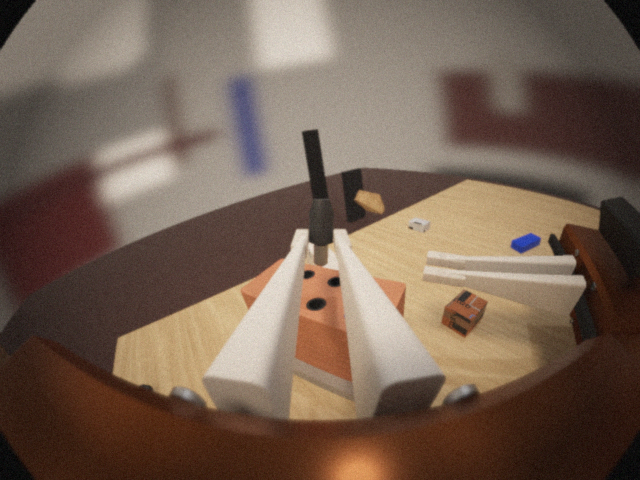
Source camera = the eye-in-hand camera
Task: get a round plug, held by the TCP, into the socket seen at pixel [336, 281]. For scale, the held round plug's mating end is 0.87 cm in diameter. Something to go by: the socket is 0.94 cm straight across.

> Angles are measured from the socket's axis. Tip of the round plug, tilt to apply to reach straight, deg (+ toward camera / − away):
-10°
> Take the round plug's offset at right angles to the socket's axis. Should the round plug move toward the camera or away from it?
away
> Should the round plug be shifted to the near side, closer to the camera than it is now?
No
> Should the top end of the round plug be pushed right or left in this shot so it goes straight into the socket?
Left.
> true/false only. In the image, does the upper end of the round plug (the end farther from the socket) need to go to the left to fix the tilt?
true
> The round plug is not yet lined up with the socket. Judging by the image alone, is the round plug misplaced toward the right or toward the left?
Toward the left
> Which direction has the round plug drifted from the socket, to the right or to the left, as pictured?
It has drifted to the left.
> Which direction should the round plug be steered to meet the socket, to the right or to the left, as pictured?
It should be steered to the right.
